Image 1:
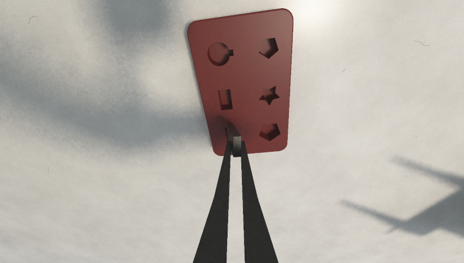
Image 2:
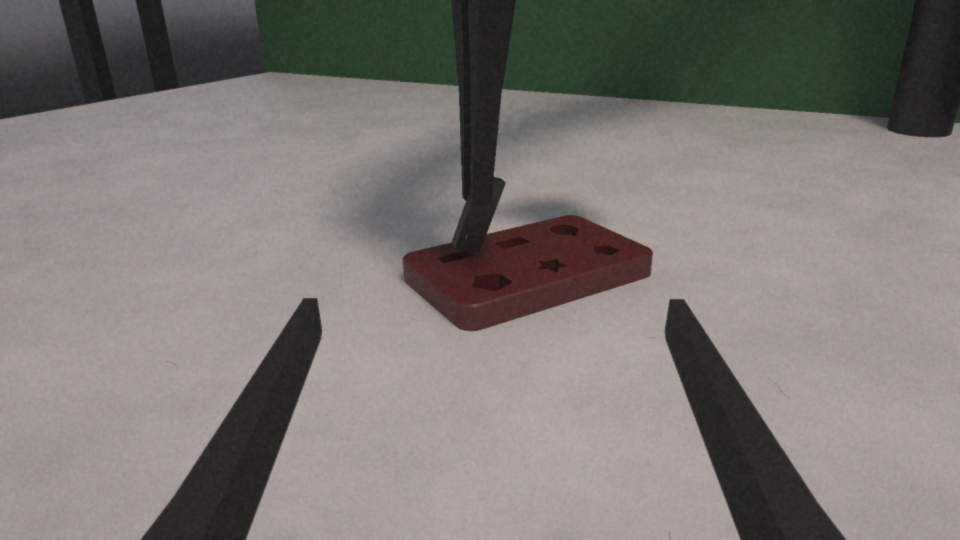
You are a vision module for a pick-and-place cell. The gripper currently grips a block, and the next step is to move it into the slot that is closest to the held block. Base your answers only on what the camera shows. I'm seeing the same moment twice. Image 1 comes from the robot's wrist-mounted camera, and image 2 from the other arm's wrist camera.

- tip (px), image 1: (230, 132)
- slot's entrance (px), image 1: (230, 135)
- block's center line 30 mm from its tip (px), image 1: (235, 143)
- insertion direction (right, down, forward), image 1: [0.01, -0.54, 0.84]
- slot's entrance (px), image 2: (455, 256)
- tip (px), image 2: (465, 247)
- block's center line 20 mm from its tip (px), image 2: (478, 212)
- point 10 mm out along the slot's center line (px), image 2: (454, 238)
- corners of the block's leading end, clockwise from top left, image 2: (450, 243), (475, 247), (479, 252), (454, 248)
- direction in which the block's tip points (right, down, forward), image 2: [-0.33, 0.86, 0.39]
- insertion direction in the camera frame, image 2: [0.02, 0.91, 0.41]
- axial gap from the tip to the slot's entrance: 3.7 mm
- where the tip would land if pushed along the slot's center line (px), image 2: (465, 254)
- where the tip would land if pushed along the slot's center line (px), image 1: (230, 130)
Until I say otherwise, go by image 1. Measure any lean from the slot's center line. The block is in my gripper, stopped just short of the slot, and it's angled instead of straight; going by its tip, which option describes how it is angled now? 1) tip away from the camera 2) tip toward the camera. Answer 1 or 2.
1
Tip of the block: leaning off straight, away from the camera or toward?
Away
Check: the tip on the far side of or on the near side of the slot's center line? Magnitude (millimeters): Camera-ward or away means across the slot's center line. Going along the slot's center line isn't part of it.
near side, 5.6 mm
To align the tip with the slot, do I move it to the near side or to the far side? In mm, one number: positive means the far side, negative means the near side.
5.6
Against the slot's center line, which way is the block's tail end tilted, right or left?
right
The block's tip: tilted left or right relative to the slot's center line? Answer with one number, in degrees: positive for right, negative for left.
-7
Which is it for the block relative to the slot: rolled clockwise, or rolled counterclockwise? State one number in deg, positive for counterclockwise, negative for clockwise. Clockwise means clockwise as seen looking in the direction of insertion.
-6
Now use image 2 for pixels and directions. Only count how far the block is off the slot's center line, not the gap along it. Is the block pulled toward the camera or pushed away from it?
pushed
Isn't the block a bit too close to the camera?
No
